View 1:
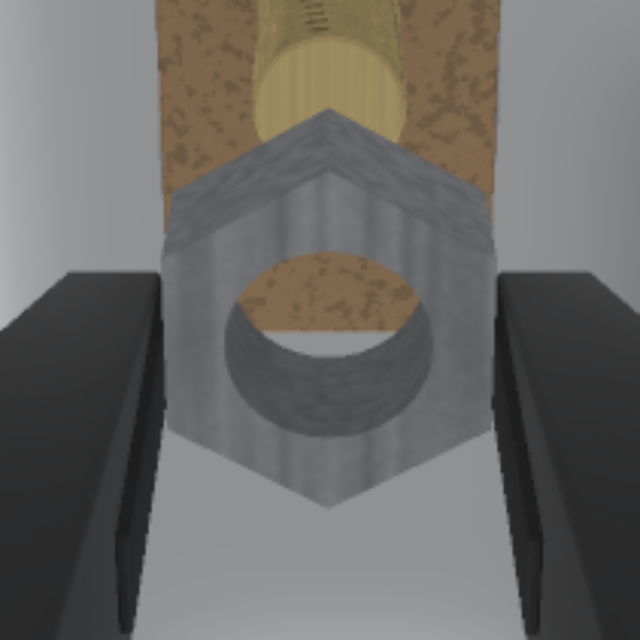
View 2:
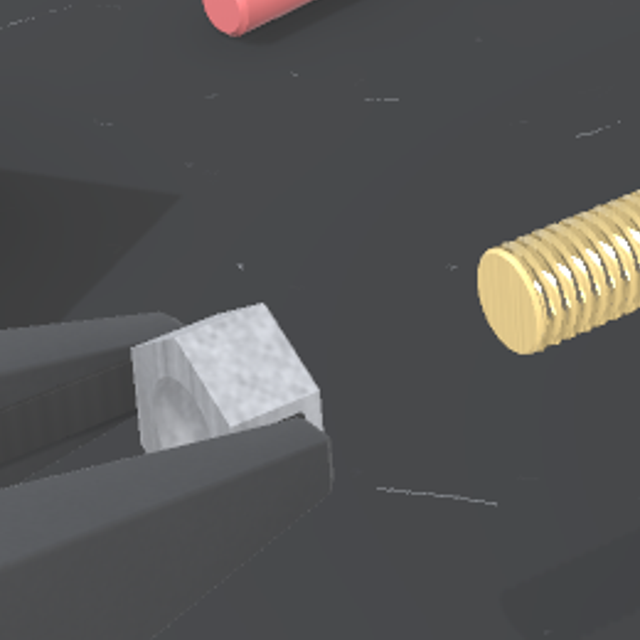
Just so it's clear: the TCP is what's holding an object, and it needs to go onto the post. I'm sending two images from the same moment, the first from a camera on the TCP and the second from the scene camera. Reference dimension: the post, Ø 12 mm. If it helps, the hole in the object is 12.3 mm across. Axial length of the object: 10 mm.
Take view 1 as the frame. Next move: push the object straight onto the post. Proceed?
Yes. It's lined up and straight, so push it straight on.
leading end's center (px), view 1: (328, 270)
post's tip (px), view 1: (328, 109)
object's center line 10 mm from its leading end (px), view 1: (328, 345)
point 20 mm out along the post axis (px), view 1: (328, 218)
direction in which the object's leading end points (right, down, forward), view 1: [0.02, -0.42, 0.91]
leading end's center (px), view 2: (274, 399)
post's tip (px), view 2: (506, 303)
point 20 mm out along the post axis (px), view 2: (342, 370)
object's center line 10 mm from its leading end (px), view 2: (186, 435)
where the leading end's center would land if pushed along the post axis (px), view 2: (506, 303)
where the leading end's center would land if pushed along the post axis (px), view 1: (328, 108)
